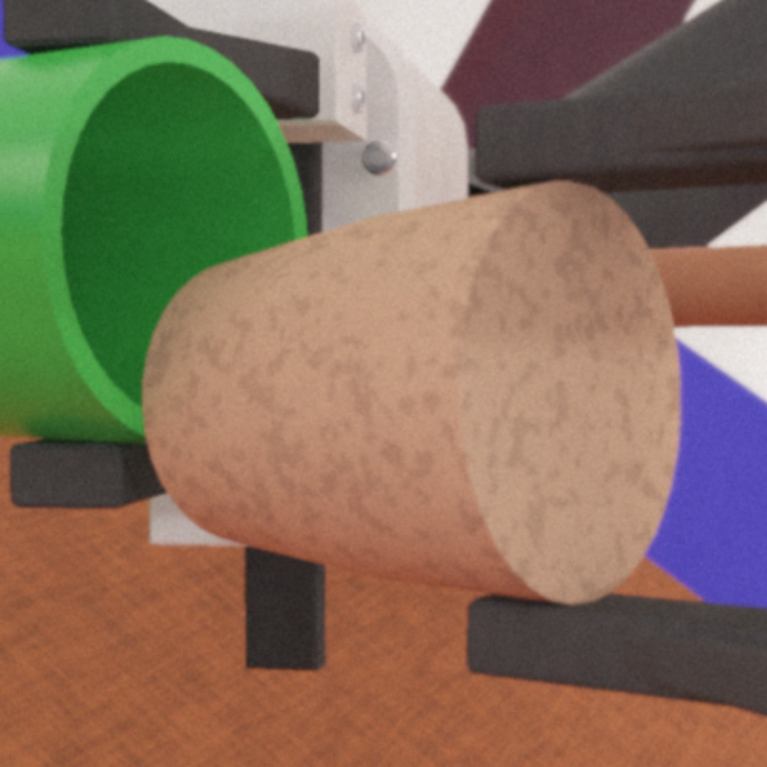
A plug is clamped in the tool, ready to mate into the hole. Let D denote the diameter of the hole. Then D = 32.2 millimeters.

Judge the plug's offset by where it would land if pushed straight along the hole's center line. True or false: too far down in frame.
True
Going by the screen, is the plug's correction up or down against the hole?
The correction is up on the screen.
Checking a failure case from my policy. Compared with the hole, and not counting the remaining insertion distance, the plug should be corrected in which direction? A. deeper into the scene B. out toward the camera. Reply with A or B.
B
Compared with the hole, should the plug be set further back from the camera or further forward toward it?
Further forward
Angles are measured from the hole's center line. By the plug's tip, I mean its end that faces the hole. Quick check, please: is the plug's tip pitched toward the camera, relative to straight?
No
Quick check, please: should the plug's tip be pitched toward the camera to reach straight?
Yes
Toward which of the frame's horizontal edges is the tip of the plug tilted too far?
Toward the bottom edge
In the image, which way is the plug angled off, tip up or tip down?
Tip down
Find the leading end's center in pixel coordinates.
(248, 401)
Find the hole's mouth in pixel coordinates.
(190, 243)
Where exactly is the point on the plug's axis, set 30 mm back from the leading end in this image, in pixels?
(514, 393)
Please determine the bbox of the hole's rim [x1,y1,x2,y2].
[62, 62, 294, 420]
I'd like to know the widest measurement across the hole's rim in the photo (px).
359 px
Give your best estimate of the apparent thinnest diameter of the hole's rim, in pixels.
232 px
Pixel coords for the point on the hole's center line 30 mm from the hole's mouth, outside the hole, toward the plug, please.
(482, 230)
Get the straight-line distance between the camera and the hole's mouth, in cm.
13.4 cm
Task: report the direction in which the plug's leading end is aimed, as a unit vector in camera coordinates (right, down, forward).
[-0.80, 0.02, 0.60]
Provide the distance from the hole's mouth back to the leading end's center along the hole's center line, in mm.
2 mm
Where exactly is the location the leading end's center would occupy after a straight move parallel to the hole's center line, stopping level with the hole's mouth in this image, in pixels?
(234, 401)
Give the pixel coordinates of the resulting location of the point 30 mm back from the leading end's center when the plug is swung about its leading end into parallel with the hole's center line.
(535, 408)
